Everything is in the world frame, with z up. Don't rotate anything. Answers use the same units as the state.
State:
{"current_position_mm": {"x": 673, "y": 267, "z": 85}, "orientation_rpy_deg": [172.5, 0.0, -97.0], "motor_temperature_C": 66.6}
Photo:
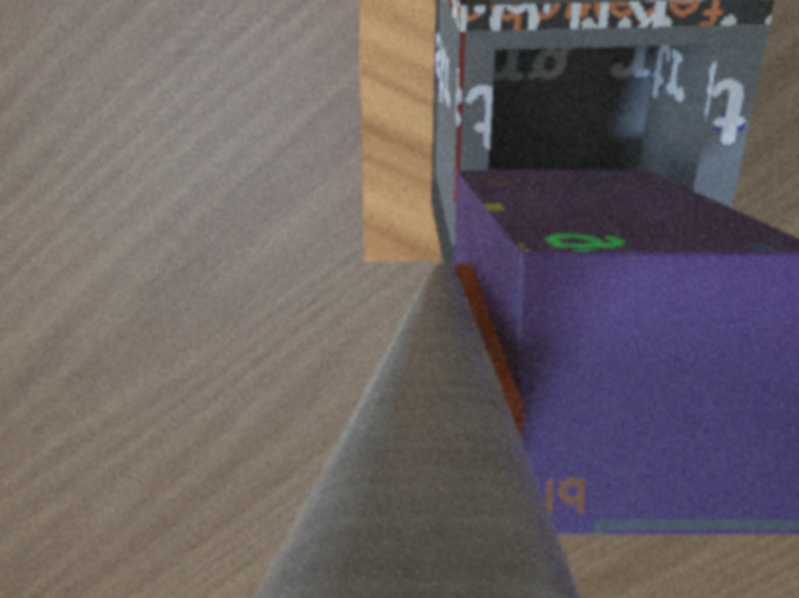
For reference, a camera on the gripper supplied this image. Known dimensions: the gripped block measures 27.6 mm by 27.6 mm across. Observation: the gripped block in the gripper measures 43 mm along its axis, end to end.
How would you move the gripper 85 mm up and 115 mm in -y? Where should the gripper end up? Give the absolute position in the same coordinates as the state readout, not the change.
{"x": 673, "y": 152, "z": 170}
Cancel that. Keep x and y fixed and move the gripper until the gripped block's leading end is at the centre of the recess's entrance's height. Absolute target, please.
{"x": 673, "y": 267, "z": 73}
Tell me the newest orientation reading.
[172.5, 0.0, -97.0]
